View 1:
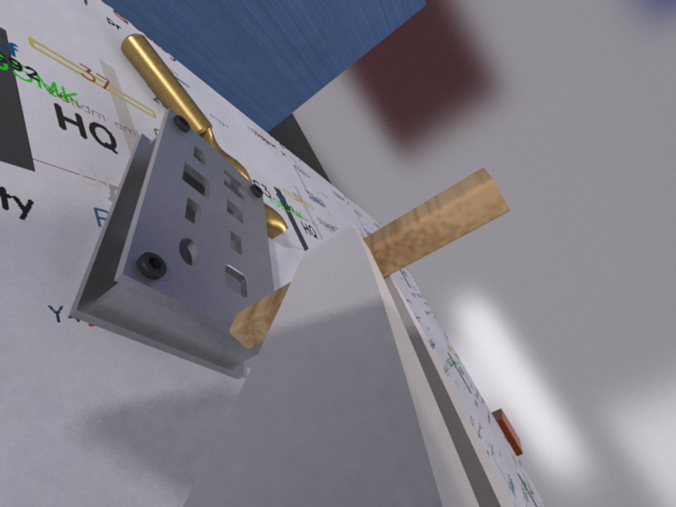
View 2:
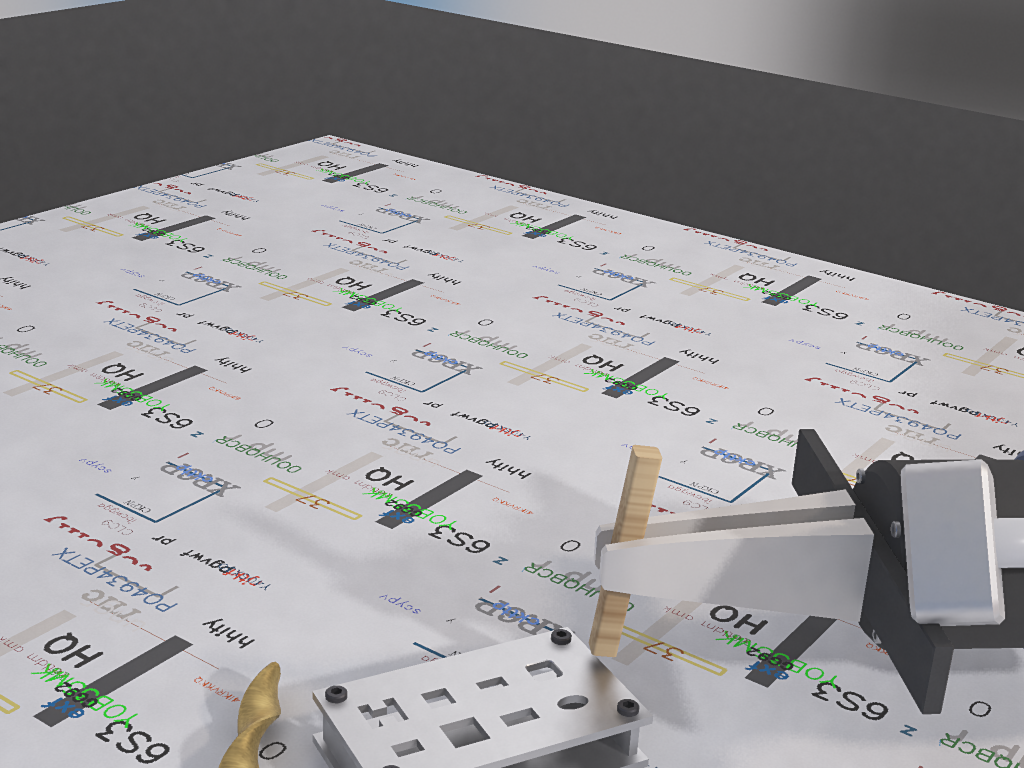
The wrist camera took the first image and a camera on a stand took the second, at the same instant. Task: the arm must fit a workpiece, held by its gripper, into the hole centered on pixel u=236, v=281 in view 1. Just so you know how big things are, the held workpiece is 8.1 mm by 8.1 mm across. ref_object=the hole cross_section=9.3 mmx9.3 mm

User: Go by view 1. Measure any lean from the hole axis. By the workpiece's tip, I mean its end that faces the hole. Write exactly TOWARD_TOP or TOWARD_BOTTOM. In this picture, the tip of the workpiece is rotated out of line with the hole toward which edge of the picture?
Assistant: TOWARD_TOP
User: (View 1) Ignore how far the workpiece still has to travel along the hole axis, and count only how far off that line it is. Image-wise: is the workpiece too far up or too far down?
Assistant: Too far down
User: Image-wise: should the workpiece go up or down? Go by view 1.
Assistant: Up
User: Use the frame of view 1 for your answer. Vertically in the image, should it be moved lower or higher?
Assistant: Higher
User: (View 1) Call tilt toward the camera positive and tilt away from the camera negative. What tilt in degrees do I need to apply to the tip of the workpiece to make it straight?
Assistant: +7°
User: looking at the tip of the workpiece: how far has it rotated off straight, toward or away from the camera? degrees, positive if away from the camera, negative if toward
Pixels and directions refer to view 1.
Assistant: +7°
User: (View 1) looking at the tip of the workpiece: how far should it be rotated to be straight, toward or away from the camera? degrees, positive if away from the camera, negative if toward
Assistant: -7°
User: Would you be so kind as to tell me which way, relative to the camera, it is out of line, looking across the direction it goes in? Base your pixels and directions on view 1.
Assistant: Toward the camera
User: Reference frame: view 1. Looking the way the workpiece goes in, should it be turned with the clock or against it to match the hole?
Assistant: Against it
